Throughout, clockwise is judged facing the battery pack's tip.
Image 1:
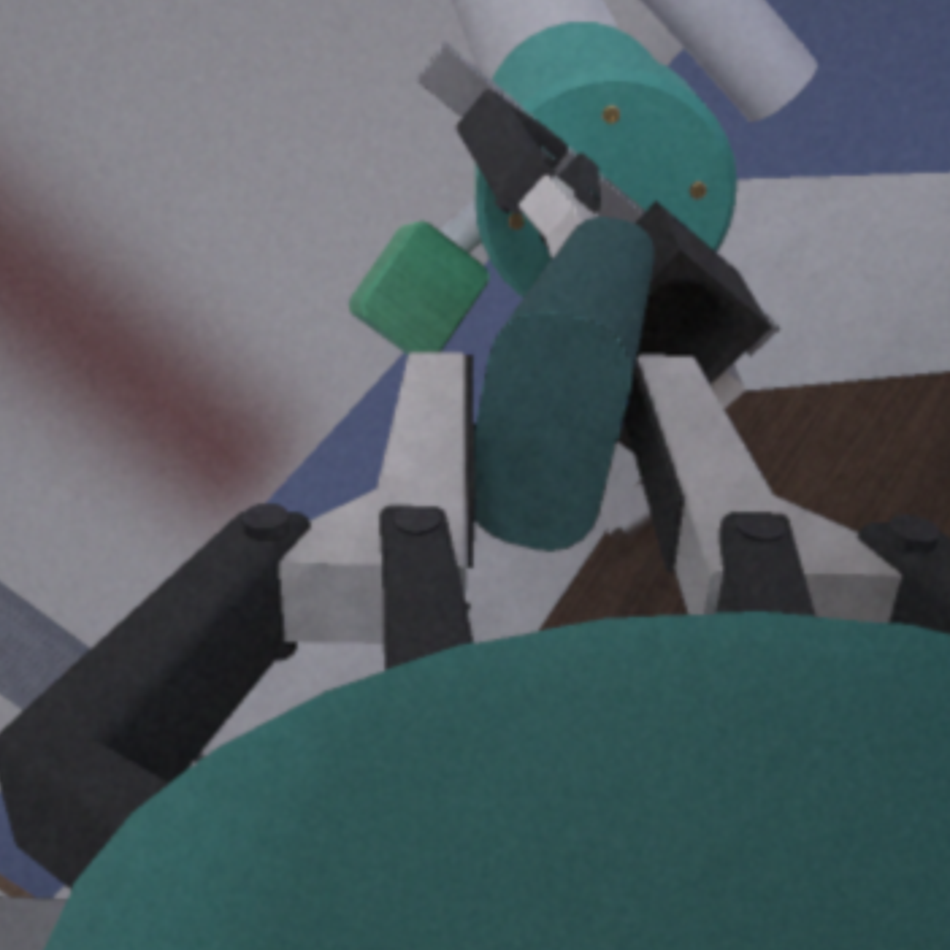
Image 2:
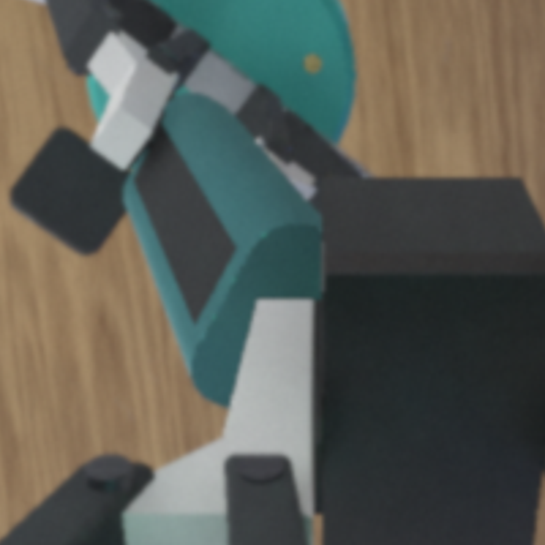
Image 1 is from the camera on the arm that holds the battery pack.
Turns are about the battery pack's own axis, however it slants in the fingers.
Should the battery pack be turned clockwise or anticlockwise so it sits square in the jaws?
Clockwise
